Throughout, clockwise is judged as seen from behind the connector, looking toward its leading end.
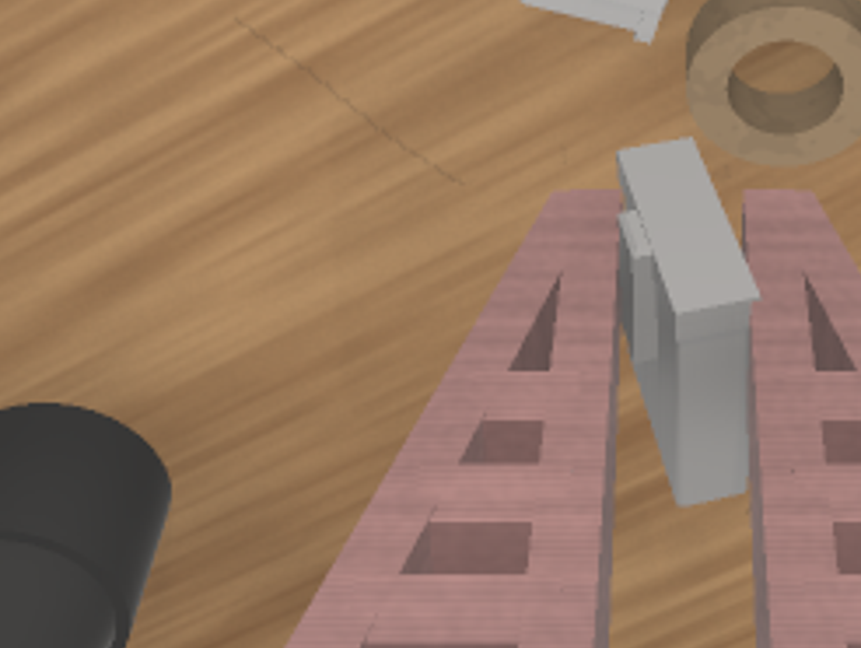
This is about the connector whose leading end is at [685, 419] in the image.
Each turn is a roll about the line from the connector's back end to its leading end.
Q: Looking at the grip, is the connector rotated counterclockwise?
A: Yes

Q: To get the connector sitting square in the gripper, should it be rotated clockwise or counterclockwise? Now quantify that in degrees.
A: Clockwise, 15°
